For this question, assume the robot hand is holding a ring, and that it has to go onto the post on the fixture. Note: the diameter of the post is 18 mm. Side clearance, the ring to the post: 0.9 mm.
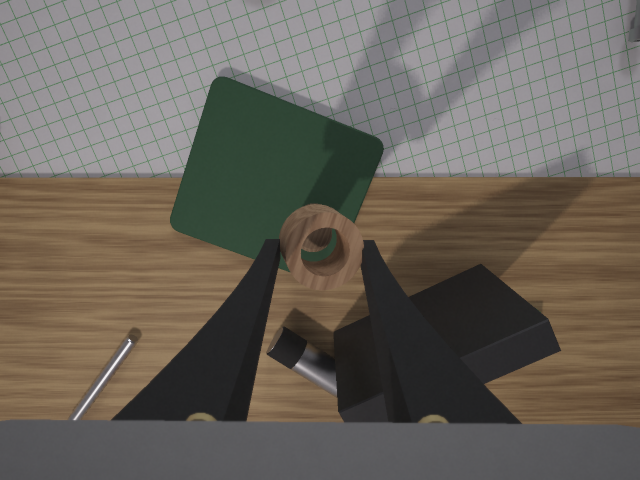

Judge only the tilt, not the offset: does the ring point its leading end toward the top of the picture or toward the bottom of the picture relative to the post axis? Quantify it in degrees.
up, 0.1°
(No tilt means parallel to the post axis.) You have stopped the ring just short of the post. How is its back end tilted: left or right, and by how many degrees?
Right, 12.7°
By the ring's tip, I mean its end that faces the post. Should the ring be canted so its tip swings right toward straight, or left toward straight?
Right
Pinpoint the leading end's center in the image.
(314, 239)
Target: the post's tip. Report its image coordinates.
(312, 234)
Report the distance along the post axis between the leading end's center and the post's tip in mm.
Unclear from nearly end-on: about 0 to 14 mm. A look from the side would settle it.
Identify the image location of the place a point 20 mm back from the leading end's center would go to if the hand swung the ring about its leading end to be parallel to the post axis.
(314, 252)
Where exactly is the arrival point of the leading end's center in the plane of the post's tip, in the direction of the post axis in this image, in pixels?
(315, 234)
